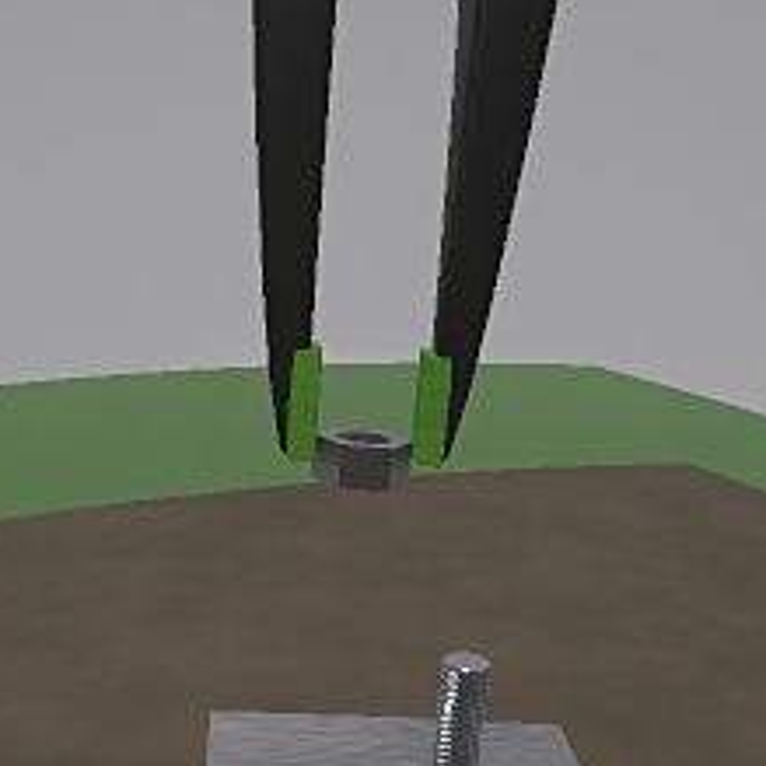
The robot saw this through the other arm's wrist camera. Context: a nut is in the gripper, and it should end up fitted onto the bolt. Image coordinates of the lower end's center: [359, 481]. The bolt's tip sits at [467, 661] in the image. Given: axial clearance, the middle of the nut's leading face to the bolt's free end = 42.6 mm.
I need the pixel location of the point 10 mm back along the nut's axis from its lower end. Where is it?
[364, 438]
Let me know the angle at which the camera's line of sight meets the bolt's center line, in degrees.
68.9 degrees
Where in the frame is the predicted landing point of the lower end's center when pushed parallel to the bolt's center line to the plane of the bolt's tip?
[347, 654]
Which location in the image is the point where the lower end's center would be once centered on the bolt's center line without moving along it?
[486, 489]
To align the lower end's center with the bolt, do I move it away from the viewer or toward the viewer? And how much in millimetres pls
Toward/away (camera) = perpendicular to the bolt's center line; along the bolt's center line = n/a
Unclear from this view: probably between 1.0 mm toward and 9.0 mm away. I'd look again from closer, or from another side.
